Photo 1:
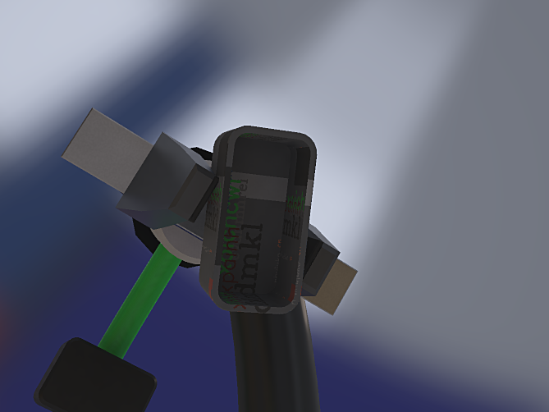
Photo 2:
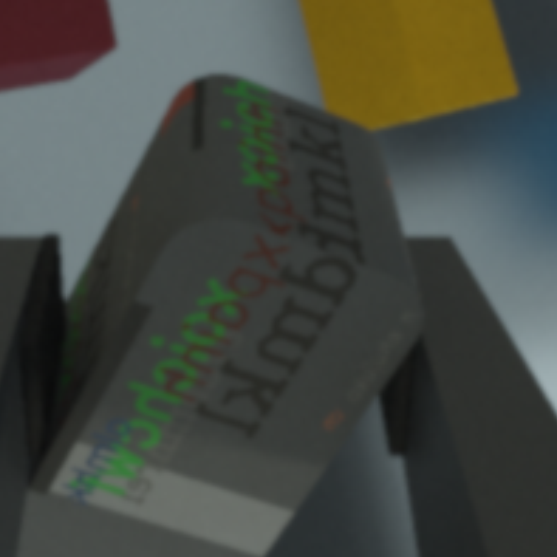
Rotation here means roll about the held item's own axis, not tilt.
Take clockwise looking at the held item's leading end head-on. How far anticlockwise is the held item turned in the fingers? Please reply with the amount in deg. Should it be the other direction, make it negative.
25

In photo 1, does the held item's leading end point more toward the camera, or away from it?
Toward

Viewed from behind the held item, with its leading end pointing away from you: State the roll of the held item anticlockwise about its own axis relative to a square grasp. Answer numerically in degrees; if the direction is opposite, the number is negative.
-25

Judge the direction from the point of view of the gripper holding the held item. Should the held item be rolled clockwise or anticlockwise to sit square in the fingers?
Anticlockwise

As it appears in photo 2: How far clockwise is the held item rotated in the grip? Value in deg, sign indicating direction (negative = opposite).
25
